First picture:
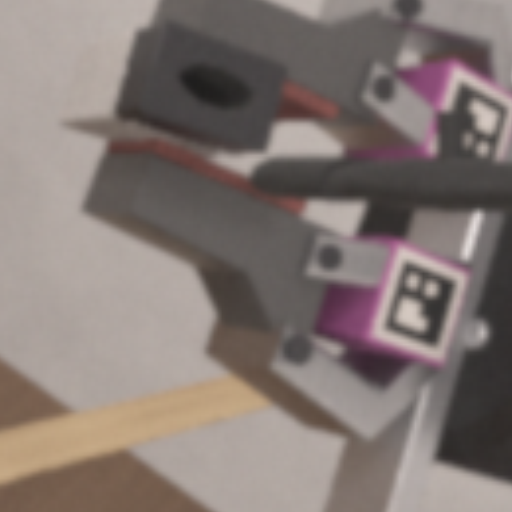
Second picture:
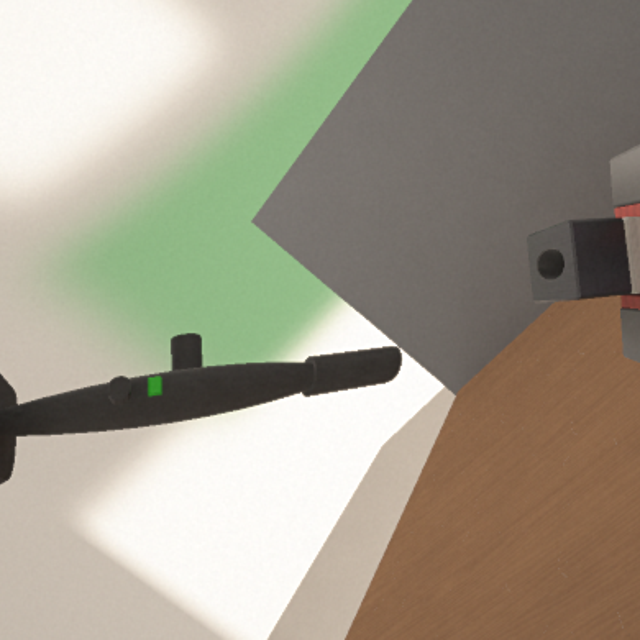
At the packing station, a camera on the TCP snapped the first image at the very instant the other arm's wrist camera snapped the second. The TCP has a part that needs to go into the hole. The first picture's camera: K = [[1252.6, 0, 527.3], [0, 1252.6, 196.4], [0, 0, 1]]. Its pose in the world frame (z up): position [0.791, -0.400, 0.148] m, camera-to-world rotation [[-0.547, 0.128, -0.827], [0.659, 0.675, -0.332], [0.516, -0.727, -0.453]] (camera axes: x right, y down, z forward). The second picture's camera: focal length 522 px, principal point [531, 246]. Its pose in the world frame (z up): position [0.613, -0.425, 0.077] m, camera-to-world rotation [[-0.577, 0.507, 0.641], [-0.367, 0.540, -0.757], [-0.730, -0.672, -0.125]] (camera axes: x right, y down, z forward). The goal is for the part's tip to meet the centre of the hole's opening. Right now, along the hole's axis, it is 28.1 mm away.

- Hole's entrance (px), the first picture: [218, 88]
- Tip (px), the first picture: [285, 176]
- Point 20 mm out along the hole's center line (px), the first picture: [288, 76]
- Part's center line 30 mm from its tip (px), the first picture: [480, 186]
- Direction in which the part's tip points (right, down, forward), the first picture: [-0.78, -0.04, 0.63]
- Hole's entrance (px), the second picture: [549, 264]
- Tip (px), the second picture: [390, 364]
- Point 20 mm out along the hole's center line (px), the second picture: [436, 273]
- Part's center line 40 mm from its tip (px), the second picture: [35, 418]
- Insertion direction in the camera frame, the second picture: [0.92, -0.06, 0.39]
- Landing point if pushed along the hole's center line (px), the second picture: [555, 340]
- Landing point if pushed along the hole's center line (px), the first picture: [185, 180]
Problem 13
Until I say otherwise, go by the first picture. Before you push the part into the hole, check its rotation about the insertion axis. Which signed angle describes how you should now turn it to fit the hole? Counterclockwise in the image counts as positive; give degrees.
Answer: -19°
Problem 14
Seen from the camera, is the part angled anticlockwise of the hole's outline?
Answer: Yes
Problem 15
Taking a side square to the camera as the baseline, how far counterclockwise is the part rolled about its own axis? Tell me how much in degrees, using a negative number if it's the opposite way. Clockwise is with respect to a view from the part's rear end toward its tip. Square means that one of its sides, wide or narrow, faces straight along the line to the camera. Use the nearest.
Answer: +4
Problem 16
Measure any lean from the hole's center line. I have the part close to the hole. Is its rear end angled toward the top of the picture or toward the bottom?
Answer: Bottom
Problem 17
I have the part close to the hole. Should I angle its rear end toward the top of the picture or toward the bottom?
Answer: Top
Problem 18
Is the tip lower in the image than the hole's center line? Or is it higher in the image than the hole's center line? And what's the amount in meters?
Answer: Lower, 0.0118 m
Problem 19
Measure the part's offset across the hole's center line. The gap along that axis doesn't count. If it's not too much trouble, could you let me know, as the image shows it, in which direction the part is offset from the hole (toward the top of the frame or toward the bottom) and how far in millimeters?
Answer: Toward the bottom of the frame, 11.8 mm
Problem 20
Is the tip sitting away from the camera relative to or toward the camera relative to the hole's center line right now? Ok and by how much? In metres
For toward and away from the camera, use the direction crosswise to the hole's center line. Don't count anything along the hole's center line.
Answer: Toward, 0.0063 m
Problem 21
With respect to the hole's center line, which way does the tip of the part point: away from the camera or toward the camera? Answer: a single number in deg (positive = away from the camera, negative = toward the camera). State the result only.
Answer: -12
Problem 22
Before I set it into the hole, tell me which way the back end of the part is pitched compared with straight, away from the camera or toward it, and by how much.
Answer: Away from the camera by 12°
